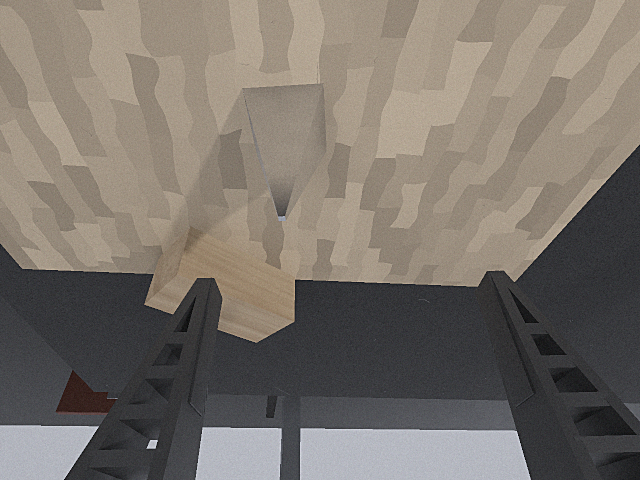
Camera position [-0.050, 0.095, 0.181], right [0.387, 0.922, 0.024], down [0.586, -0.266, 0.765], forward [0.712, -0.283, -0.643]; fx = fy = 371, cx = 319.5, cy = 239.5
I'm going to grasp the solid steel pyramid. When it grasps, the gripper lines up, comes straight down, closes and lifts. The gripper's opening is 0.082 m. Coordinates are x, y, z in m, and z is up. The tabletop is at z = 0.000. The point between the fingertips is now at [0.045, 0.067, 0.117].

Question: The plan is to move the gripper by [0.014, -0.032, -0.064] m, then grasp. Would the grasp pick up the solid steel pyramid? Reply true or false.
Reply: true

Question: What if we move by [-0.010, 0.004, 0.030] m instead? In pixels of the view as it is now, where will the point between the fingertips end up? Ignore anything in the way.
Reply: [361, 367]

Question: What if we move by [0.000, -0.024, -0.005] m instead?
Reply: [281, 288]

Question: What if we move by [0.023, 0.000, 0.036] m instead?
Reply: [385, 428]

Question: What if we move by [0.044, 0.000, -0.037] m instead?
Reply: [375, 265]
